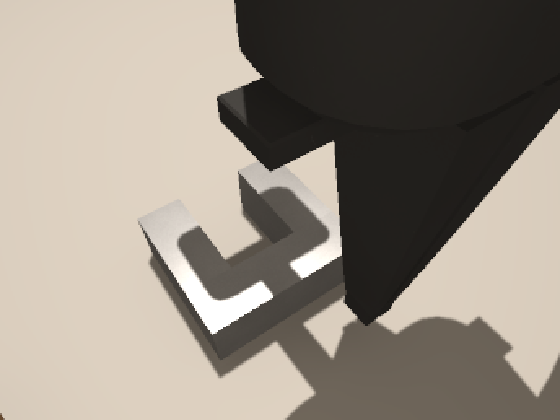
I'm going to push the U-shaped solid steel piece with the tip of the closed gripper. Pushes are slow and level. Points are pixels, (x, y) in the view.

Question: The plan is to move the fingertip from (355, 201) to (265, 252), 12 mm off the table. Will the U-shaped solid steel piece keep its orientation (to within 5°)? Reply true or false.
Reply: true

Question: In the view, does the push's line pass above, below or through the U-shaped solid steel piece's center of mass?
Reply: Through it

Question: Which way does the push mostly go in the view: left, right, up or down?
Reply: left
